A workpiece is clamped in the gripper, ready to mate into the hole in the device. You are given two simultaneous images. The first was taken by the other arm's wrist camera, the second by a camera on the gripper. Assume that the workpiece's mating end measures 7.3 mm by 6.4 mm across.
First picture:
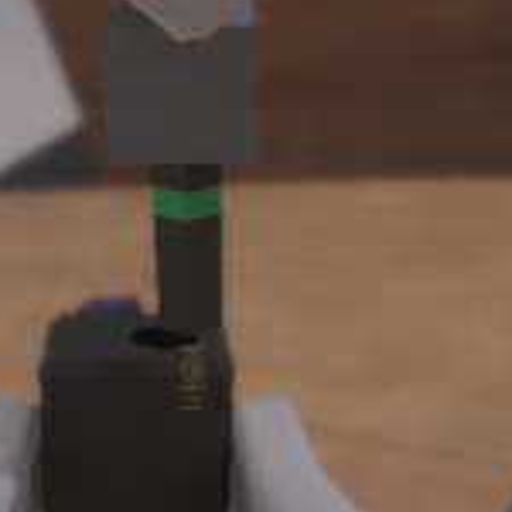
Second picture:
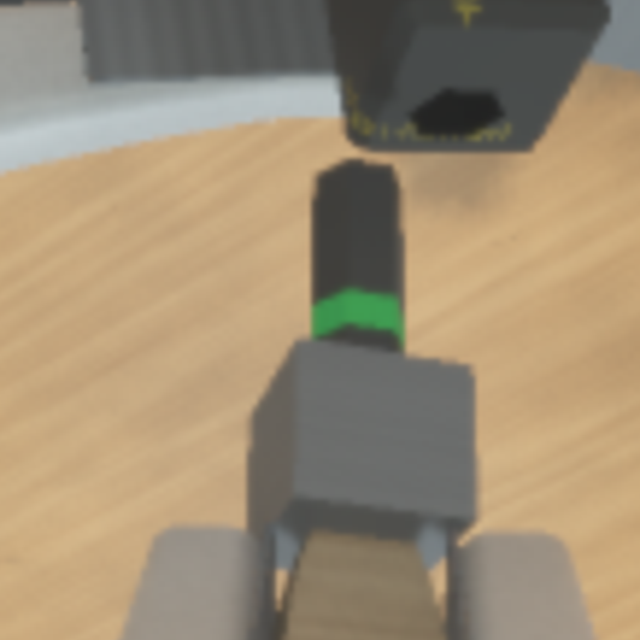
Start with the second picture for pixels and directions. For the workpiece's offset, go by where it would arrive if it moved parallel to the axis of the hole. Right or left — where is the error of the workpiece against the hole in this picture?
Left
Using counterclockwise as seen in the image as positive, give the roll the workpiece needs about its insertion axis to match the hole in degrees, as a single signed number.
6
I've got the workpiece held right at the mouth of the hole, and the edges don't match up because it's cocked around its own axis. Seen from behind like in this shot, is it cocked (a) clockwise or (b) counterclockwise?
a
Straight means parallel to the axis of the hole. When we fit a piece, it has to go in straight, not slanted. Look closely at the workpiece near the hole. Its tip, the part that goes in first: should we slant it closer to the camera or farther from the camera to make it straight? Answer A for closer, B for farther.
A
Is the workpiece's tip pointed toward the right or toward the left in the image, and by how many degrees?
Toward the right, 7°
